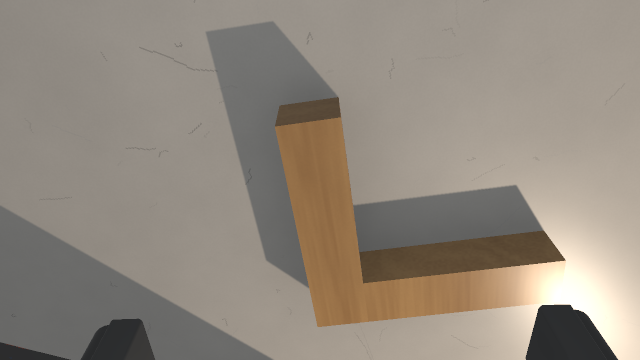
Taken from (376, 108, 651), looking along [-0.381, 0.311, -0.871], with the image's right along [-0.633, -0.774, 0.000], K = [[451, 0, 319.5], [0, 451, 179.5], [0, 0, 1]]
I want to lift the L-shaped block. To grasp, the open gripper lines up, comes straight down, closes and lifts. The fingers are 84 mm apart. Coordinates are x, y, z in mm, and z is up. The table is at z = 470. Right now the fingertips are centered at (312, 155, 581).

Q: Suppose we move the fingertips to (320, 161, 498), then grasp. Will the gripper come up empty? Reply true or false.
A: true
